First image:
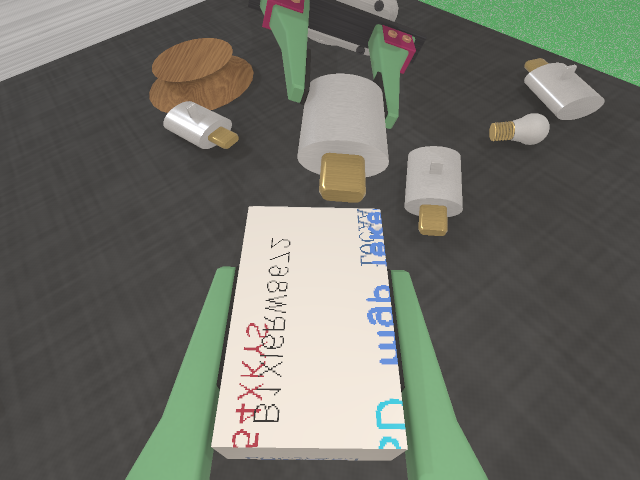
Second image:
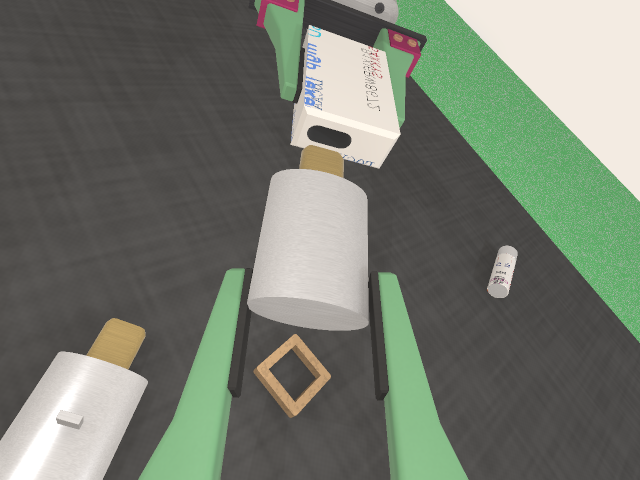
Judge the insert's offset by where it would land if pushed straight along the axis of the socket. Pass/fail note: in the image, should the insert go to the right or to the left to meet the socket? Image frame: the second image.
To the right
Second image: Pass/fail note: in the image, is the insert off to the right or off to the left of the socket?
Off to the left
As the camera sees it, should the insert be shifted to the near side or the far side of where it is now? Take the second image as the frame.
the far side
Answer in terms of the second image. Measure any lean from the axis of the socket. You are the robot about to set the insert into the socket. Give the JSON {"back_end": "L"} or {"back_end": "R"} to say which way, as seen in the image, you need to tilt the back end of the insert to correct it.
{"back_end": "R"}
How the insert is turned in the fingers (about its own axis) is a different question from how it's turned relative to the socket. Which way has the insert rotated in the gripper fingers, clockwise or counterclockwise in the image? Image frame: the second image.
Clockwise
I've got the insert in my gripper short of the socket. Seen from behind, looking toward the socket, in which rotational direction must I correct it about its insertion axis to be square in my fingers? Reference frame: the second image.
Counter-clockwise
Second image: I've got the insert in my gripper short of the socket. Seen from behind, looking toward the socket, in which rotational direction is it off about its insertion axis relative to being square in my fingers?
Clockwise
